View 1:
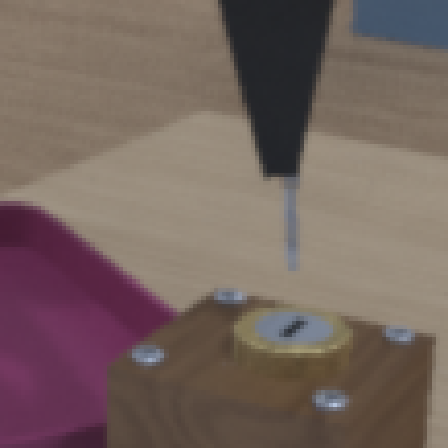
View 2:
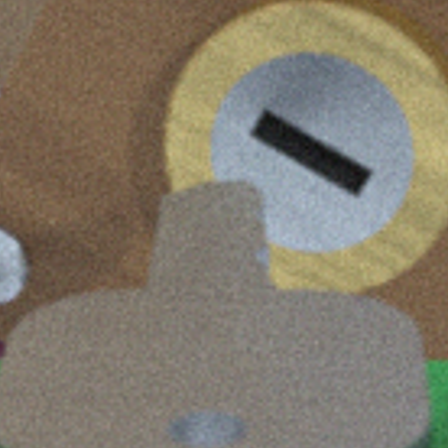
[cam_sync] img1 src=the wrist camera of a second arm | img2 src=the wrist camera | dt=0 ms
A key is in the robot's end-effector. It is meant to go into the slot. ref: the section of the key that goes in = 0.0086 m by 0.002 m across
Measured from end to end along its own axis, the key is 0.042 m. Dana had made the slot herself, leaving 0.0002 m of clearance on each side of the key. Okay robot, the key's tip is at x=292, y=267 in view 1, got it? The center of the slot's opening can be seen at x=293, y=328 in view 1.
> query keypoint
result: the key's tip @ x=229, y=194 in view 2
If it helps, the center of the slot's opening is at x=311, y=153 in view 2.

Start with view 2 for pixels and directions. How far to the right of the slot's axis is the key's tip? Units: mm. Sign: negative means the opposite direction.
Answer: -3.8
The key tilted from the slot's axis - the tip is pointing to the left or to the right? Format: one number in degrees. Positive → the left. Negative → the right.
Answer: +9.4
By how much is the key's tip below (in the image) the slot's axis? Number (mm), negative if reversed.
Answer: +0.3
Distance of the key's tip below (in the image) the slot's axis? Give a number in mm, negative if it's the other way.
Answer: +0.3
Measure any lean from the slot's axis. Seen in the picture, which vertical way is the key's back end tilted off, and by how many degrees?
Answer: Down, 4.9°
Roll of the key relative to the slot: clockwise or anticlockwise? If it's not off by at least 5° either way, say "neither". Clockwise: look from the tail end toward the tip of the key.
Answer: anticlockwise
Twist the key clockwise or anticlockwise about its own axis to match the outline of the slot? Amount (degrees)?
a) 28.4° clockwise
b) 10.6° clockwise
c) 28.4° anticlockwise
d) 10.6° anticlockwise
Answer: a
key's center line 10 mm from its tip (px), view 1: x=291, y=220
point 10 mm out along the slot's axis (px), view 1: x=295, y=278
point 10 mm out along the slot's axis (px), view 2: x=287, y=189
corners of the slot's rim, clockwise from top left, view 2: x=264, y=107, x=374, y=171, x=357, y=198, x=248, y=135
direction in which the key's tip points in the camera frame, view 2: [0.00, -0.36, 0.93]
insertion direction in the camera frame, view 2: [0.16, -0.27, 0.95]
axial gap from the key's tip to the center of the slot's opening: 10.7 mm
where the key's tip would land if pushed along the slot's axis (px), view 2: x=258, y=155
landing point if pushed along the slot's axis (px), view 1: x=290, y=320
